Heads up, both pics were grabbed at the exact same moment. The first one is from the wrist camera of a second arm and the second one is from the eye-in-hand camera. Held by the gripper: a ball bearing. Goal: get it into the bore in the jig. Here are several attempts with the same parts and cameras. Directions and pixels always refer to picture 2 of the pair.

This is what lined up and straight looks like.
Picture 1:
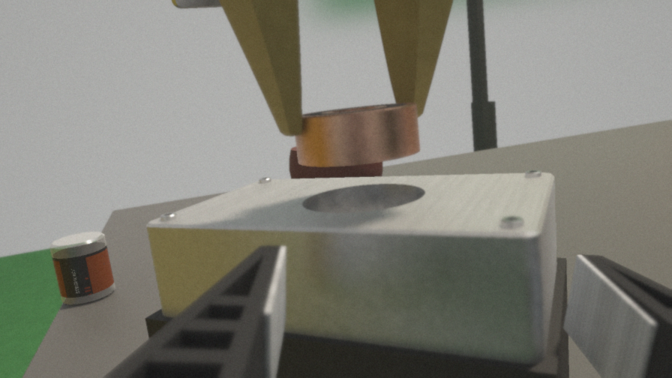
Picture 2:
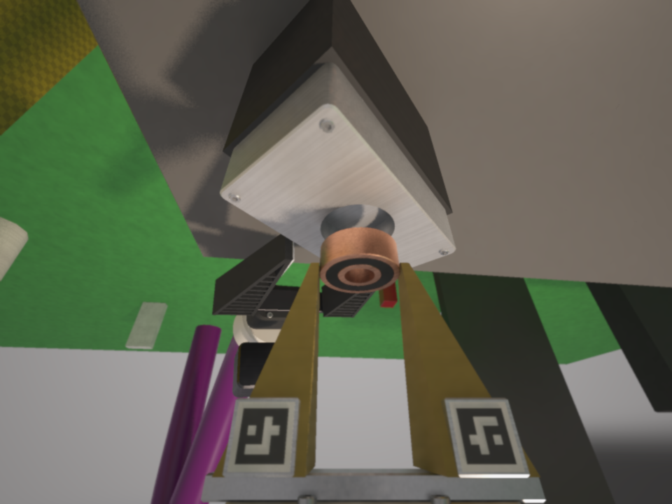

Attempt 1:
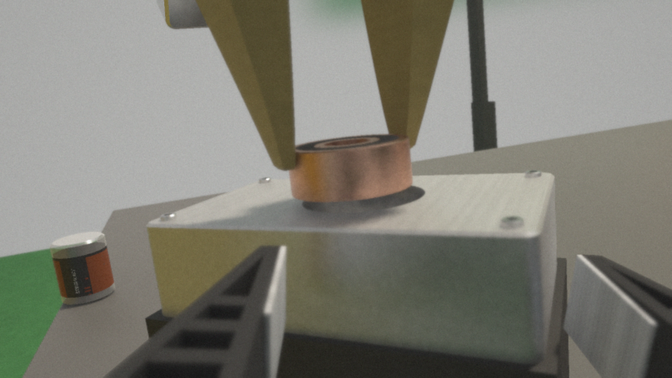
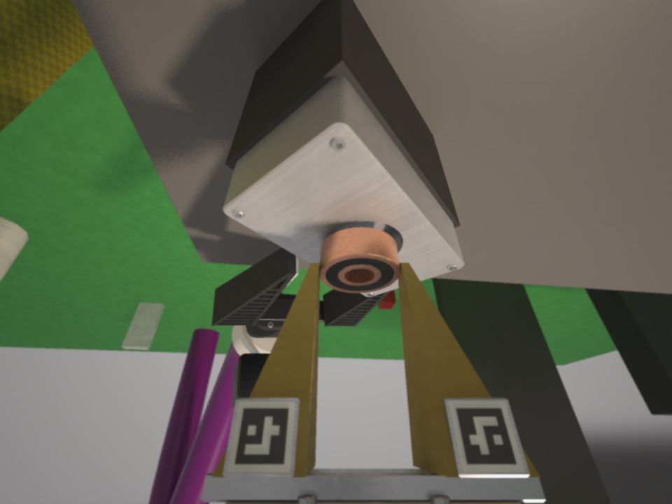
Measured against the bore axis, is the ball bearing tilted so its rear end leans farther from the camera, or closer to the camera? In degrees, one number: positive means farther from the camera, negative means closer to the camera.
0
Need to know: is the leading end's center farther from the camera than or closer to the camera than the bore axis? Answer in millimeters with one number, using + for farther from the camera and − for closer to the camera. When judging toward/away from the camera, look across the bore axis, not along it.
-0.9
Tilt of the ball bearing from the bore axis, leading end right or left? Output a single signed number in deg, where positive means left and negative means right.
0
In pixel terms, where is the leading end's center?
(358, 251)
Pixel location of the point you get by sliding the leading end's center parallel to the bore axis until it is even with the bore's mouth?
(358, 245)
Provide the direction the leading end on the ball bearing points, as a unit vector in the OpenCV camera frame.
[0.00, -0.83, 0.55]
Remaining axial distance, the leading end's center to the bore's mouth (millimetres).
3.2 mm

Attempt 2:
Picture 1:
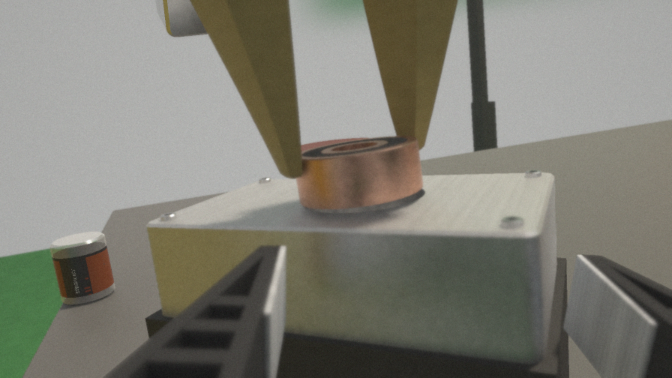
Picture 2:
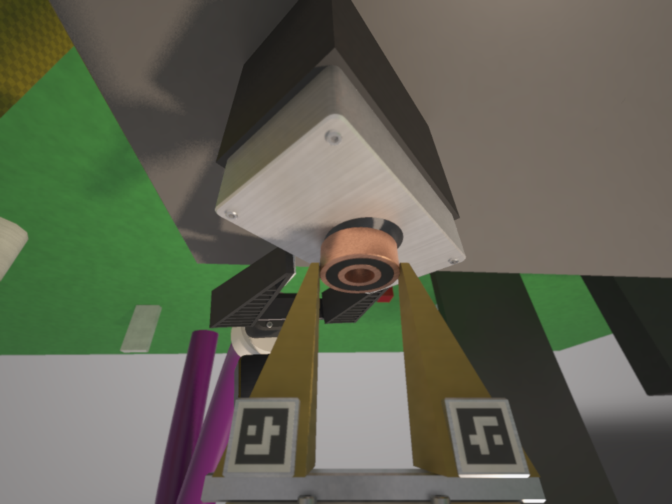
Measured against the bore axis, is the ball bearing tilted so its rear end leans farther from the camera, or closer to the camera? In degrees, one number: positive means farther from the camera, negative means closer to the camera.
-1
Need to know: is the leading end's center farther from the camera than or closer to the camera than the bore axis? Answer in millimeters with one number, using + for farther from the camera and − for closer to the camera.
3.1
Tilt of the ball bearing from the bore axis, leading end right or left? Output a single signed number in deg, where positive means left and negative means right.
-2
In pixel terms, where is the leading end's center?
(358, 251)
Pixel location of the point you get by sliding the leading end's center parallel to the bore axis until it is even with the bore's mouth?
(358, 246)
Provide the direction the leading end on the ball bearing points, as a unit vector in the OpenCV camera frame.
[0.00, -0.83, 0.55]
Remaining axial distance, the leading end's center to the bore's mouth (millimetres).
2.2 mm

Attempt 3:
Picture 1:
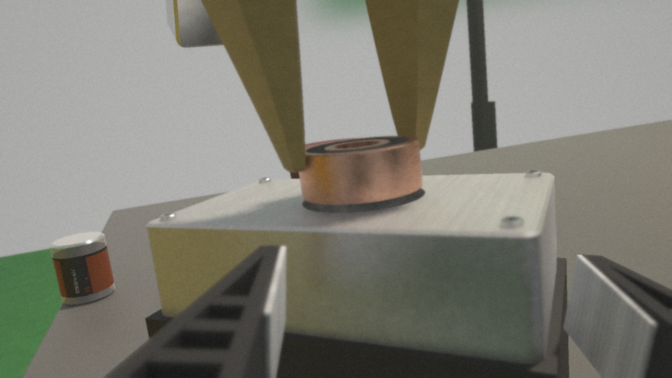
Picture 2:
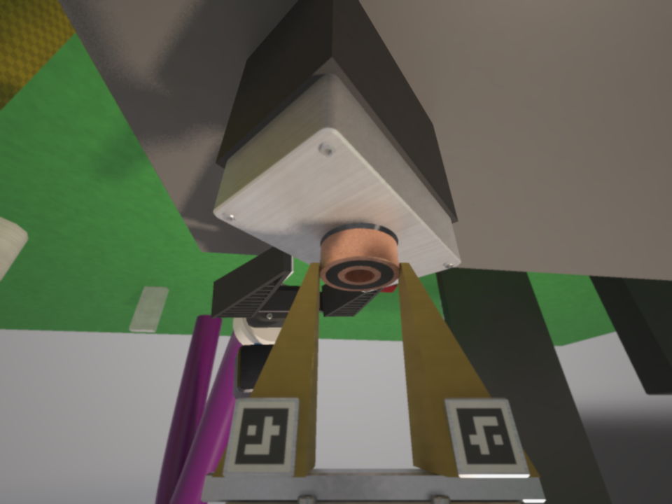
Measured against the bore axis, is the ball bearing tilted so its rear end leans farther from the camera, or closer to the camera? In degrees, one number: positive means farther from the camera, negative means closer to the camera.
0
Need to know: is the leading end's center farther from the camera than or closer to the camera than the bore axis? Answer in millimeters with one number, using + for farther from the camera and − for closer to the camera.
0.2
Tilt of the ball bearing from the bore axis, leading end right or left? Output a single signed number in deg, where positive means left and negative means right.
0
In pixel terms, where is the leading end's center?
(358, 250)
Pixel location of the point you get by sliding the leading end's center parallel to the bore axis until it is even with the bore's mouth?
(358, 245)
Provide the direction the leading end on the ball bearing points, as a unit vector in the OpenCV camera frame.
[0.01, -0.87, 0.50]
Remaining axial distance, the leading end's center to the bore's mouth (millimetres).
2.3 mm
